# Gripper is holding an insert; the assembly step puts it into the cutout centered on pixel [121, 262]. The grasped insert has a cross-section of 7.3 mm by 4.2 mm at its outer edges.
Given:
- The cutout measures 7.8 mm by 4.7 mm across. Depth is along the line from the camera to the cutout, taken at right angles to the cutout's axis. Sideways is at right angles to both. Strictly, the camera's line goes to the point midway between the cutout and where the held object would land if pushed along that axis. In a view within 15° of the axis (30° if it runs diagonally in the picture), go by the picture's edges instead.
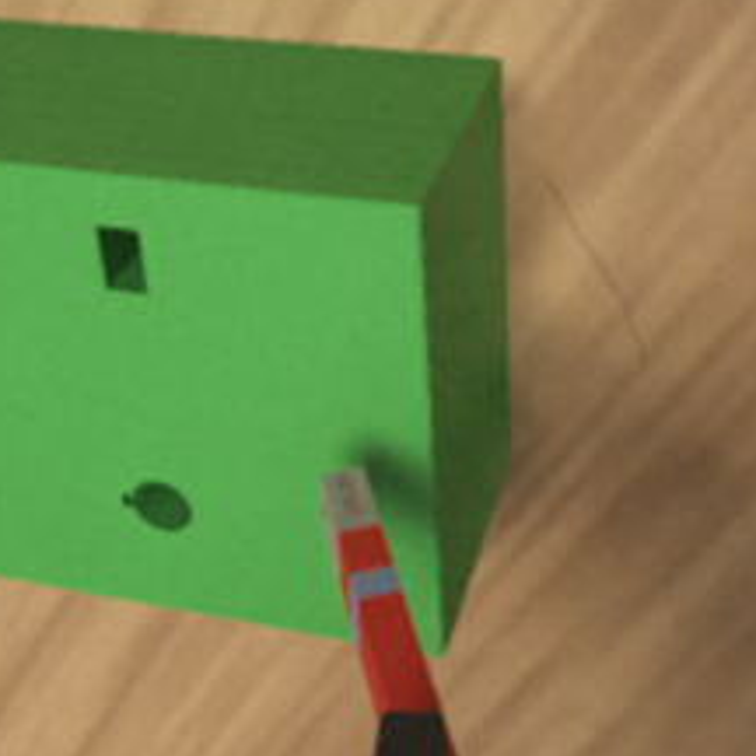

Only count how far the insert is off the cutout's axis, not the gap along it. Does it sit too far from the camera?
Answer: Yes.
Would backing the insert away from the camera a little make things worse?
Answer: Yes
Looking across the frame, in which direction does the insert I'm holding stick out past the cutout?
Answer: To the right.
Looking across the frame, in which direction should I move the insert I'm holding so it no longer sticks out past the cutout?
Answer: To the left.
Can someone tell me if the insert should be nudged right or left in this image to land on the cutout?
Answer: It should be nudged left.
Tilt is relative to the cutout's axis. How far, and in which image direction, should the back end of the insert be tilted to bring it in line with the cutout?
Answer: 27° to the left
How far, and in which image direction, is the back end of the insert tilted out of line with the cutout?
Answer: 27° to the right
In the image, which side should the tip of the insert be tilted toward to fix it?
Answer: Right
